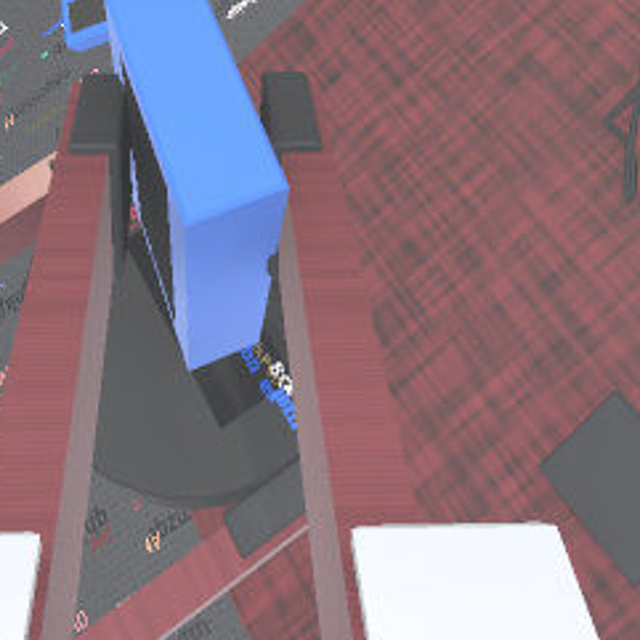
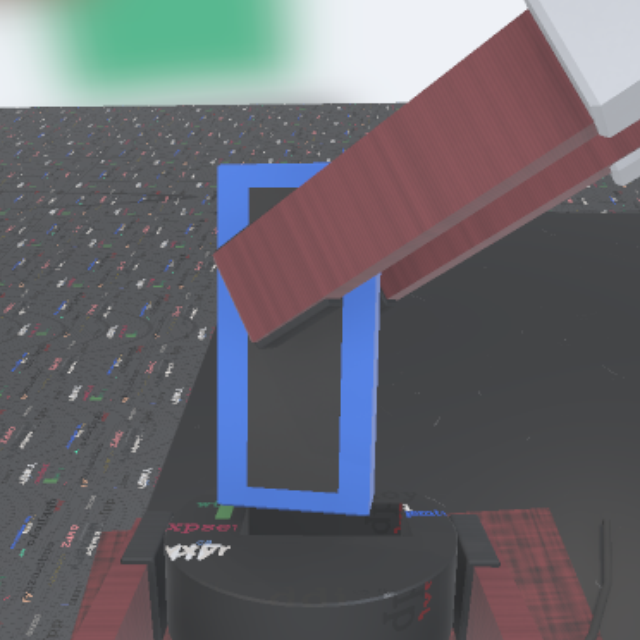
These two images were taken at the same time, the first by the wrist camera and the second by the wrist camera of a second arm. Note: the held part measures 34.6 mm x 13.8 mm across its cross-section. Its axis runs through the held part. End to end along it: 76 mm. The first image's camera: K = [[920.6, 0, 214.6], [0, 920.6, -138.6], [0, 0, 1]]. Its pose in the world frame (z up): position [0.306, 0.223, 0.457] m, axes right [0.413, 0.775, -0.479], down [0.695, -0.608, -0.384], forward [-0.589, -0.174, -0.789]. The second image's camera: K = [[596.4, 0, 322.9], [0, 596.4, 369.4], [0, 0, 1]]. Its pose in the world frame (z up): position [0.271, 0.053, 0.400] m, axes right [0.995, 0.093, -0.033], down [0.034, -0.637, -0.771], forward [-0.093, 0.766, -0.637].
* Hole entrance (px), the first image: x=209, y=303
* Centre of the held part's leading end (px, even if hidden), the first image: x=192, y=265
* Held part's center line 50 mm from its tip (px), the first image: x=190, y=161
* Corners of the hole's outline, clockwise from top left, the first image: x=123, y=240, x=198, y=194, x=302, y=371, x=221, y=429
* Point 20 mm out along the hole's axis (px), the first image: x=203, y=274
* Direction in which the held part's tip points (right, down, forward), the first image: [-0.01, 0.65, 0.76]
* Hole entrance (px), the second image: x=326, y=518
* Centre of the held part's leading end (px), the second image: x=298, y=501
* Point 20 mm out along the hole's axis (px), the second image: x=327, y=437
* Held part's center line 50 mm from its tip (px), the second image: x=301, y=287
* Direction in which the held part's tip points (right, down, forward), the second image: [-0.02, 0.99, 0.12]
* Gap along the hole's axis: 0.0040 m
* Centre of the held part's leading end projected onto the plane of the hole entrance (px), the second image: x=297, y=517
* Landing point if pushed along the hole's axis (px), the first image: x=193, y=271
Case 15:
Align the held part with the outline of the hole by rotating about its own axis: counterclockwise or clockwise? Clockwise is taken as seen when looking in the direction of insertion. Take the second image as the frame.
Counterclockwise
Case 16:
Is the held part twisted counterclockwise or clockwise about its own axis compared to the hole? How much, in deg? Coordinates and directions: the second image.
Clockwise, 10.0 deg
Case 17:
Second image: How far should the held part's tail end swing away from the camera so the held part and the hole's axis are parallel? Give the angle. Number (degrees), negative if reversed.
-4.0
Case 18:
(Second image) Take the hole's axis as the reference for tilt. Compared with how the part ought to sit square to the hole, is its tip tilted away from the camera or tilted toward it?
Toward it
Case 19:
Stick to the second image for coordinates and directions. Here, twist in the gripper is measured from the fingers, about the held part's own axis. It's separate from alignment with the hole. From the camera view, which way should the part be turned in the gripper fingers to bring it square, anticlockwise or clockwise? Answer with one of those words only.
clockwise
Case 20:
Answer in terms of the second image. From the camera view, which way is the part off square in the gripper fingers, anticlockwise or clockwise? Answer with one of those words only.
anticlockwise
